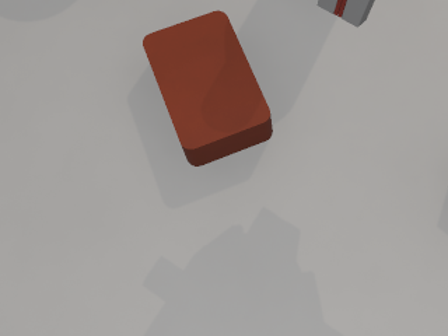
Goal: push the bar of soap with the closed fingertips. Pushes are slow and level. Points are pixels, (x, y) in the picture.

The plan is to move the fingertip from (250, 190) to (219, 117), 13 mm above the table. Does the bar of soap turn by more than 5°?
No
